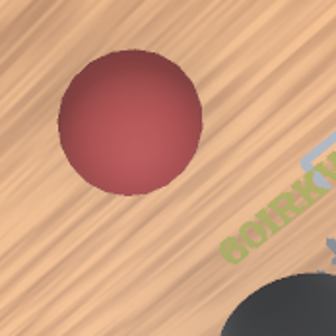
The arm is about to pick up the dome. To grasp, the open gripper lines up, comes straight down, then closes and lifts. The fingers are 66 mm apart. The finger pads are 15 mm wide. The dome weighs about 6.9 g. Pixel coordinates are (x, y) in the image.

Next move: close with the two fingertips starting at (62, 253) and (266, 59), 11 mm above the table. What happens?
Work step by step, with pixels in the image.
Way in: clear.
The fingers overlap it by 6 mm from their tips.
They meet a corner or a slope.
That's too steep for friction to hold.
Answer: It slips out of the fingers as they lift.
